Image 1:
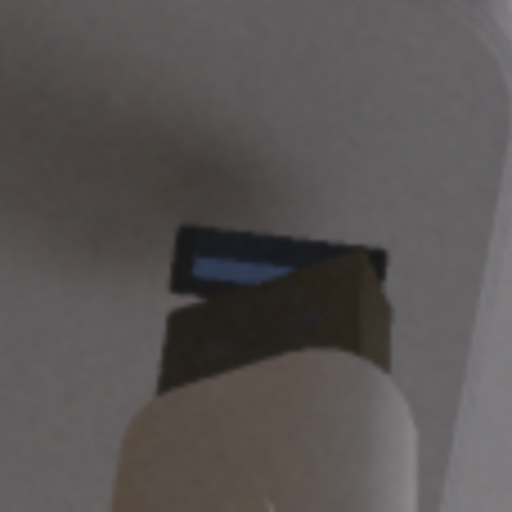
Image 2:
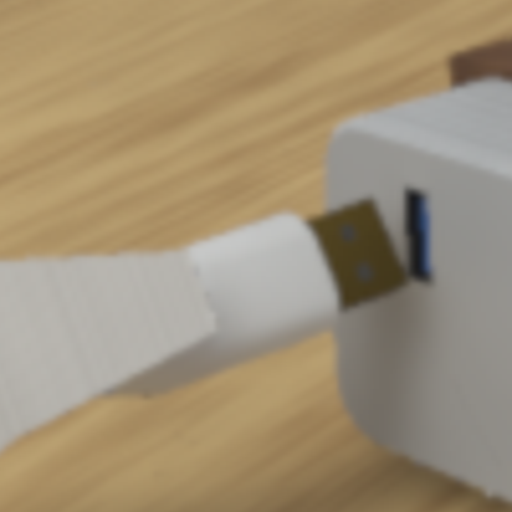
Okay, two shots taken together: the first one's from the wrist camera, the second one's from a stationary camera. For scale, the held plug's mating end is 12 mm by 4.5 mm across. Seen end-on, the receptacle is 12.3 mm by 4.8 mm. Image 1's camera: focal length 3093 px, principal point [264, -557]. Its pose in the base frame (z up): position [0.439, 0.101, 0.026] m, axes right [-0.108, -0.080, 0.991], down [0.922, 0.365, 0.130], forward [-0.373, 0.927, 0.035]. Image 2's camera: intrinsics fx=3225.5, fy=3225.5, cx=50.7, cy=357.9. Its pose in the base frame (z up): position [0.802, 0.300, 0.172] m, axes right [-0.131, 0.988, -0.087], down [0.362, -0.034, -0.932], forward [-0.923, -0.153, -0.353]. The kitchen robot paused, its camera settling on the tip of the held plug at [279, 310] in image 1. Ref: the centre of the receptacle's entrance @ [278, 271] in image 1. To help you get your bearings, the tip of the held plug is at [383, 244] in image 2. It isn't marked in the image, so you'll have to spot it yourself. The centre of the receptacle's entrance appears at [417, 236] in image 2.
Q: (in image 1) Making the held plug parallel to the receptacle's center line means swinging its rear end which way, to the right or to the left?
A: right

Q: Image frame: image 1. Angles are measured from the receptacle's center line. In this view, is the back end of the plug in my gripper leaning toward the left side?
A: Yes

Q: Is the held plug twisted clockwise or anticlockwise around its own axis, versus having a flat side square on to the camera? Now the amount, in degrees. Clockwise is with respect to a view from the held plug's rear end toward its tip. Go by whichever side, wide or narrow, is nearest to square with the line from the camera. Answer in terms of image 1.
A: anticlockwise, 26.8°

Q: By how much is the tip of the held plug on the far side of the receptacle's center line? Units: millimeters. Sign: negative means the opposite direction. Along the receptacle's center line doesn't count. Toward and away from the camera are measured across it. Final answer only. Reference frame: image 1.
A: -0.8

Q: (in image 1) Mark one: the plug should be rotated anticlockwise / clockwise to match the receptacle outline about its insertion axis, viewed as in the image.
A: clockwise
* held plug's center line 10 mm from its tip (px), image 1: [270, 417]
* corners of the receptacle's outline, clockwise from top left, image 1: [177, 223], [390, 249], [378, 319], [167, 293]
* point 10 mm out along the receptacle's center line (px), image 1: [277, 377]
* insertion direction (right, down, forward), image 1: [0.01, -0.33, 0.94]
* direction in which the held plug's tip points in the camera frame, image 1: [0.06, -0.31, 0.95]
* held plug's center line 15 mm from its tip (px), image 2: [287, 279]
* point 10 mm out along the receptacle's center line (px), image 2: [355, 255]
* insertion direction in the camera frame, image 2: [0.83, -0.26, 0.49]
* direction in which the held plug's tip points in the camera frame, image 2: [0.83, -0.30, 0.46]
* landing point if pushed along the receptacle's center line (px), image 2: [413, 234]
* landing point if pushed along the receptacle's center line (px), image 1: [280, 260]
